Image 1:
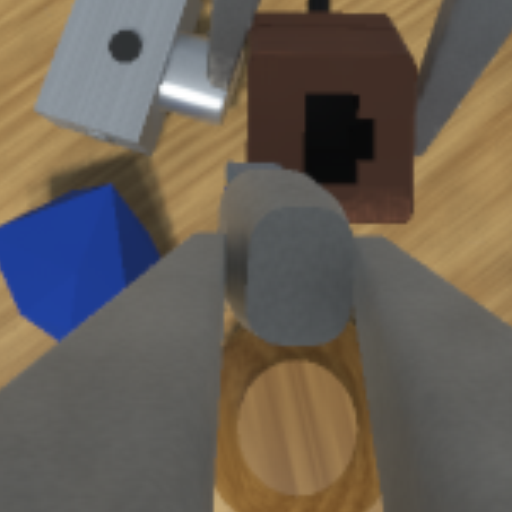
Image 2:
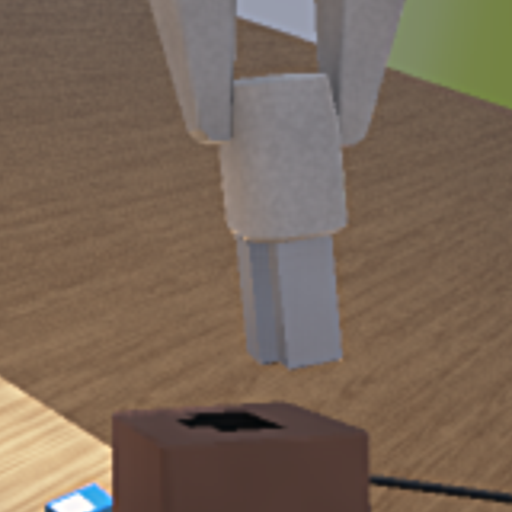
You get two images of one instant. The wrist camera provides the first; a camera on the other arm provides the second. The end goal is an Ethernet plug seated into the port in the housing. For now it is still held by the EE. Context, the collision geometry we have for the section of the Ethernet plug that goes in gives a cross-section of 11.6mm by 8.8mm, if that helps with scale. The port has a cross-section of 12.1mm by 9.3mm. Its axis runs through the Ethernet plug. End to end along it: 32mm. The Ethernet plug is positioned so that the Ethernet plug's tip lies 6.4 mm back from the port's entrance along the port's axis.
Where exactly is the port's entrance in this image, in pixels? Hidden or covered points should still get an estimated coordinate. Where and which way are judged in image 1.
(331, 139)
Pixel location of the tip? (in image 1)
(248, 209)
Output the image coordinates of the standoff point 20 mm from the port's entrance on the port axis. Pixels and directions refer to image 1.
(342, 193)
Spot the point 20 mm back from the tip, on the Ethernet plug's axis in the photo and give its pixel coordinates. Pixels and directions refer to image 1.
(277, 246)
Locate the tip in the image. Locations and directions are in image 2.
(297, 351)
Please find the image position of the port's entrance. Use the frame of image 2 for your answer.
(233, 420)
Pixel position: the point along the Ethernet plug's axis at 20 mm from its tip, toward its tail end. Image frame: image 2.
(282, 186)
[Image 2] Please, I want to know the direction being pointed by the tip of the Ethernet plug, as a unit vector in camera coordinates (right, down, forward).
[0.10, 0.98, 0.16]
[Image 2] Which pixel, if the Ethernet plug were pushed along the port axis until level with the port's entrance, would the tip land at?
(298, 406)
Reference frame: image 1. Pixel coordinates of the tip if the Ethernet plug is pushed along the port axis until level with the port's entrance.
(249, 191)
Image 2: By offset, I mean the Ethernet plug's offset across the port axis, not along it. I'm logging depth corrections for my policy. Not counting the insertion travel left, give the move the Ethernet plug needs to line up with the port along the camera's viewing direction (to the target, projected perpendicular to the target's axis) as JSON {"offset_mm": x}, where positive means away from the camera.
{"offset_mm": -10.7}
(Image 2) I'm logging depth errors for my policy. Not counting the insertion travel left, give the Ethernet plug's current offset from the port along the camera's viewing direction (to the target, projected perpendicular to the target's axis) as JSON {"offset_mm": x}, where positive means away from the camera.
{"offset_mm": 10.7}
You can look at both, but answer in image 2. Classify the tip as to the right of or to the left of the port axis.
Right
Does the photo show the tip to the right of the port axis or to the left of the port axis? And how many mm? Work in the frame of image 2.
7.3 mm right
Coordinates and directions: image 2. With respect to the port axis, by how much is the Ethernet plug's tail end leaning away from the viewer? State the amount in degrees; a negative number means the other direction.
-13
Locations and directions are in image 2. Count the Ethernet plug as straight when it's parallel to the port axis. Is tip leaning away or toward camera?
away
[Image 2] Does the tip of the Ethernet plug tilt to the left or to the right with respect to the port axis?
Right
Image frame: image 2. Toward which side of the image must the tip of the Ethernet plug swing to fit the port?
Left
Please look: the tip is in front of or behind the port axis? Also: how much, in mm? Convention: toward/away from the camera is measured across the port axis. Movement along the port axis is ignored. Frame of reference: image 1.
6.1 mm behind
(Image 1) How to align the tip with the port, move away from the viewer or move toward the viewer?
Toward
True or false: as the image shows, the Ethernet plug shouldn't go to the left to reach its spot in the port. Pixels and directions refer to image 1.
True
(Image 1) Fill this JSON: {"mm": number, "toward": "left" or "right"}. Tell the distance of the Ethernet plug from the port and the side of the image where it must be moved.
{"mm": 11.4, "toward": "right"}
